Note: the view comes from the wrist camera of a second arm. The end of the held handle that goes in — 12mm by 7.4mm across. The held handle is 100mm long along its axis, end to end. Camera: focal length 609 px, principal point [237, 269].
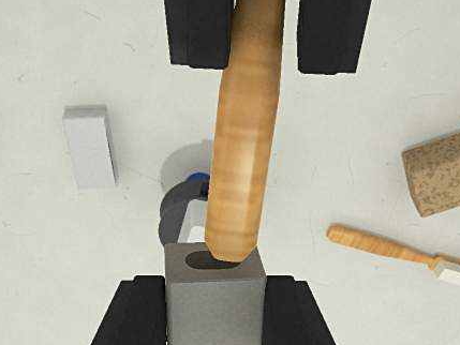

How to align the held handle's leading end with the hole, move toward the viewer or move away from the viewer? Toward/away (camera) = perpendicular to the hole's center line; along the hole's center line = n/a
away
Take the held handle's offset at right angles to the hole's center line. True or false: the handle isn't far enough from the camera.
True
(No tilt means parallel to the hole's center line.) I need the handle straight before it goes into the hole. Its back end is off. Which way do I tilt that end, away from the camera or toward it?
Toward the camera.
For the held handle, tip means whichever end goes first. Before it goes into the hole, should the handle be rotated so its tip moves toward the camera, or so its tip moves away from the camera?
It should be rotated so its tip moves away from the camera.
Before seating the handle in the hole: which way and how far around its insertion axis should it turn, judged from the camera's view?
counterclockwise 10°
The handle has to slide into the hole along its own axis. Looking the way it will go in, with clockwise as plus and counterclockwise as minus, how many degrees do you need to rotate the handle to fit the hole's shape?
-10°
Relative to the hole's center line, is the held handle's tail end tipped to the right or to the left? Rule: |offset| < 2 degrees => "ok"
right
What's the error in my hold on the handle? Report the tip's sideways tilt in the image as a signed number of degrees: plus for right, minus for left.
-5°
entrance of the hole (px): [213, 259]
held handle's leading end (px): [228, 256]
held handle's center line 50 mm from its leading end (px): [258, 22]
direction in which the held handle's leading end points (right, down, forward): [-0.12, 0.87, 0.48]
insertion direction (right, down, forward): [-0.03, 0.86, 0.52]
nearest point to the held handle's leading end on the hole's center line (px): [213, 249]
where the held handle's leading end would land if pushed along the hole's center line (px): [228, 267]
